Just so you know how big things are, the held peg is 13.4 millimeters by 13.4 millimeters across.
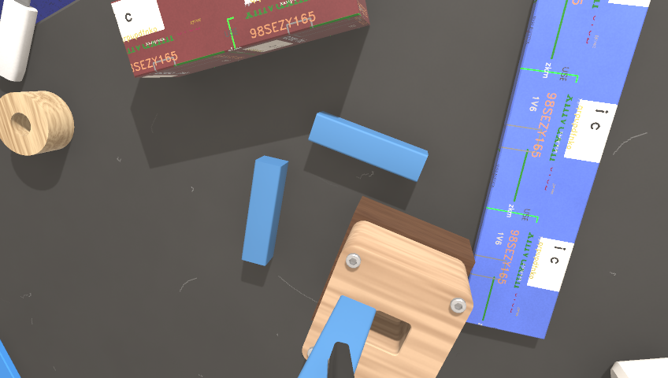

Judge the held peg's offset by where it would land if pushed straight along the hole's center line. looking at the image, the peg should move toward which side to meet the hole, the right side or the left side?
the right side
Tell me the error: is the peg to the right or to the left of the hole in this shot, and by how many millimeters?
To the left, 13 millimeters
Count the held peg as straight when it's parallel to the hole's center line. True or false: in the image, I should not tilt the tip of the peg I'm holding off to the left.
False
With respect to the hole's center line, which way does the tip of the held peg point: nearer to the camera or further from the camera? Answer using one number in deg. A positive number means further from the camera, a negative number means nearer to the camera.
-1.3
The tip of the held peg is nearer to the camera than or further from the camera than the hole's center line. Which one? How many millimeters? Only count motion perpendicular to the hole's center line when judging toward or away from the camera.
14 mm nearer
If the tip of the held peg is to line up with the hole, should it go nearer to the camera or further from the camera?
Further
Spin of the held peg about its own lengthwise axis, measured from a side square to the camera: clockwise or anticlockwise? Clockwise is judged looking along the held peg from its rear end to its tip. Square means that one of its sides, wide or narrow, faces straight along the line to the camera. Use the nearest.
Anticlockwise
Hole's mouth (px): (386, 333)
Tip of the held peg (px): (353, 317)
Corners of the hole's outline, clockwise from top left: (375, 309), (412, 325), (397, 356), (361, 340)
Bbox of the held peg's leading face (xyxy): [330, 294, 376, 339]
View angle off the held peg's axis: 34.3°
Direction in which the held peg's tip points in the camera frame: [0.27, -0.26, 0.93]
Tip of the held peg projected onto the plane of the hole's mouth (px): (359, 295)
